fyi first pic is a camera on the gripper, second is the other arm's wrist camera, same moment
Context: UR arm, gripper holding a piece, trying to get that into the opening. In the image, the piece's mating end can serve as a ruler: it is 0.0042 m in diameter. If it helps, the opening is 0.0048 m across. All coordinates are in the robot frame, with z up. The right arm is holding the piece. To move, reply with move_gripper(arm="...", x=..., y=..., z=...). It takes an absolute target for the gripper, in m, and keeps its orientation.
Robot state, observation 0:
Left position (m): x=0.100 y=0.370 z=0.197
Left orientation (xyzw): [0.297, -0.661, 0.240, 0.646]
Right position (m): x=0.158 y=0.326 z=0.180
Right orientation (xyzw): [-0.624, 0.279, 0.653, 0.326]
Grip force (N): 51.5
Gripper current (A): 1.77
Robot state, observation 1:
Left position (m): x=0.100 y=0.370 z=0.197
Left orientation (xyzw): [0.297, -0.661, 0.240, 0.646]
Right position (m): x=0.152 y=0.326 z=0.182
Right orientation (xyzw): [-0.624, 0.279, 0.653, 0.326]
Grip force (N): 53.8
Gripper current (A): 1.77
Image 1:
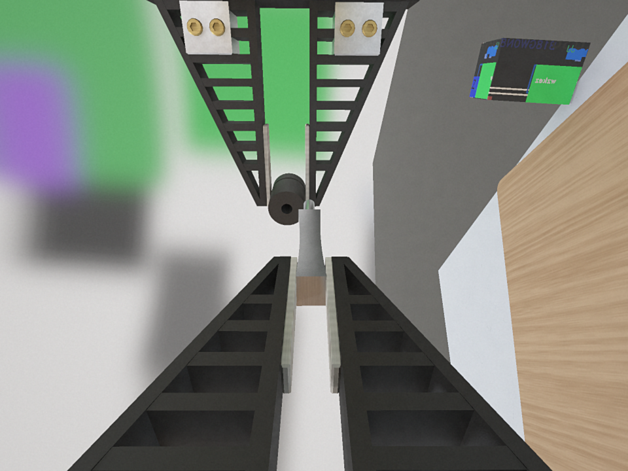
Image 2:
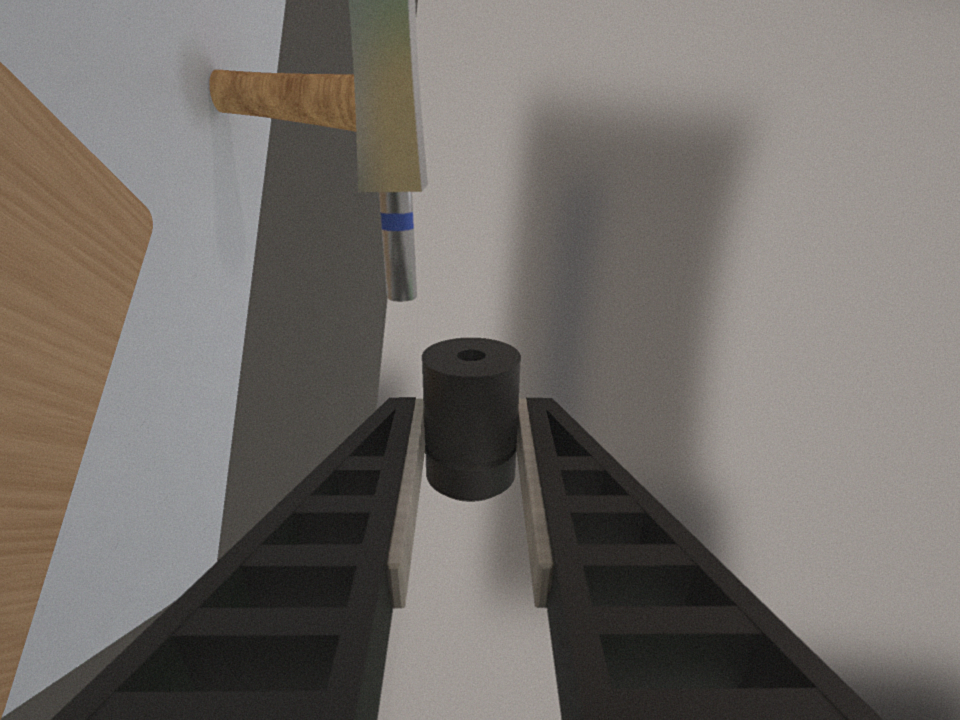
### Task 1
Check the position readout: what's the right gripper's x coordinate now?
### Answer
0.152
